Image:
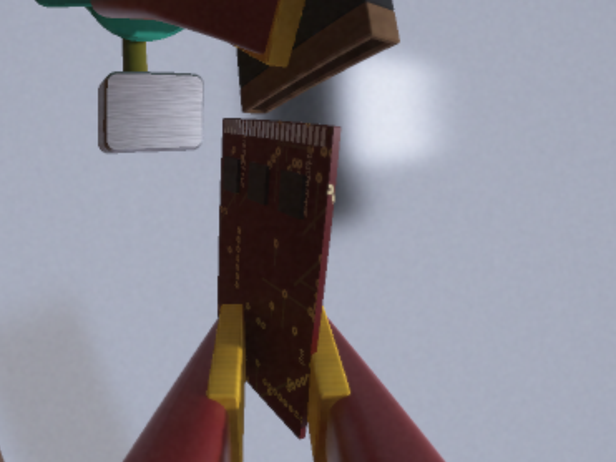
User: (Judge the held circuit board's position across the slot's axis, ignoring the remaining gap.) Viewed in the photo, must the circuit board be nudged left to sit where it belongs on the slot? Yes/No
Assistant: No

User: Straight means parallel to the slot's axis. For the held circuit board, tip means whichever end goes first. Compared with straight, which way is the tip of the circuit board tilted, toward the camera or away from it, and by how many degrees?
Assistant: Toward the camera, 15°

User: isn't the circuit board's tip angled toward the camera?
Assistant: yes

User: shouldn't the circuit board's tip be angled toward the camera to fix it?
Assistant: no

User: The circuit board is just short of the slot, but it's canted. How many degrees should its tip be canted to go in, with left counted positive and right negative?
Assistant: +10°

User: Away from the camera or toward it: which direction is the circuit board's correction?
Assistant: Away from the camera.

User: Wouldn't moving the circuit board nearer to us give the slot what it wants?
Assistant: No

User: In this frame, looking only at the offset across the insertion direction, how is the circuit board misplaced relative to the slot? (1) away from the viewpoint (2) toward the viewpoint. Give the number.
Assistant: 2
